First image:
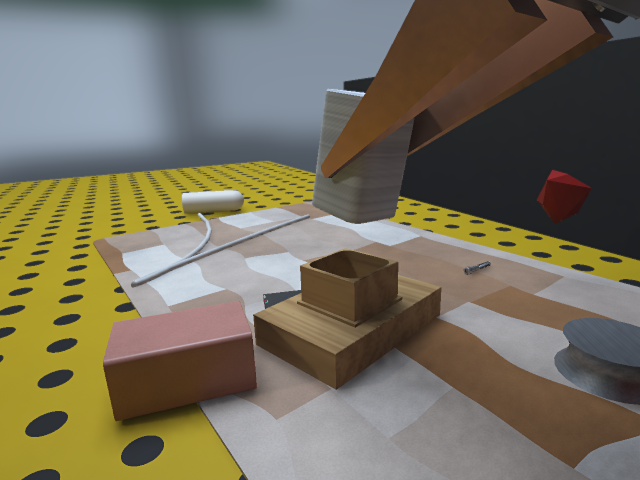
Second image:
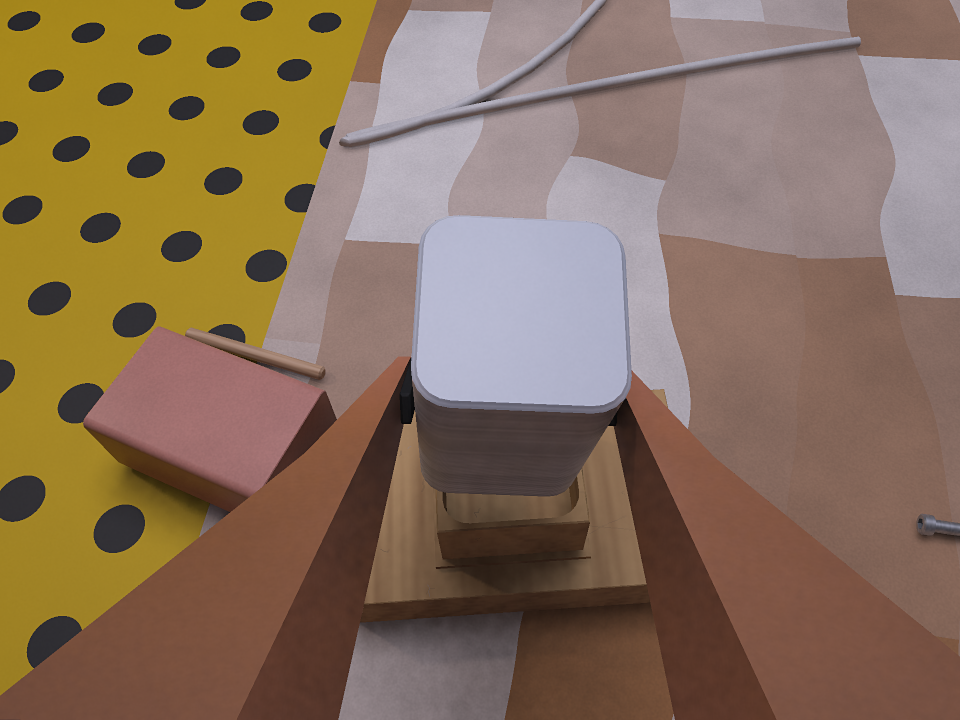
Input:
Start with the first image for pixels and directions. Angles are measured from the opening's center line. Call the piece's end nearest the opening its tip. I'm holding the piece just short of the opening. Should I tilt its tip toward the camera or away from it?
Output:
Toward the camera.
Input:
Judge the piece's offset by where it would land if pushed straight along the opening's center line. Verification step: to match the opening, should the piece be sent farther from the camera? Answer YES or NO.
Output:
YES
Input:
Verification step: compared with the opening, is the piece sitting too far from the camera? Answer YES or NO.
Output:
NO
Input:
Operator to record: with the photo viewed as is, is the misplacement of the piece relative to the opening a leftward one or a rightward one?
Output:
Rightward
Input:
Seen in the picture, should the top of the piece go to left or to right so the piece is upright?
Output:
left
